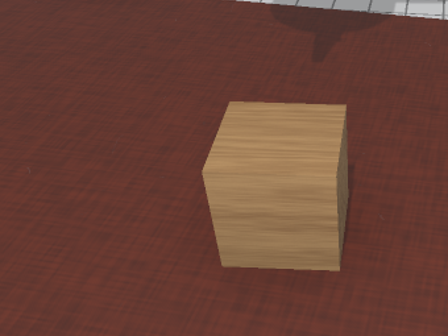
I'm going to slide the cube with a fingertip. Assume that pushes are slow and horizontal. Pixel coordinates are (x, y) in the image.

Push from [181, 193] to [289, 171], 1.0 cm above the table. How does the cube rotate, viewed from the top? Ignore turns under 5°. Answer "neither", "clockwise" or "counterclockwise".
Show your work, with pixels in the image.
In the image, it goes mostly right.
The center of mass is at [284, 185]. Projected to the push's height, it's at [287, 212].
The push's line passes above the center of mass.
Pushing right, above the center of mass, turns it clockwise.
Answer: clockwise
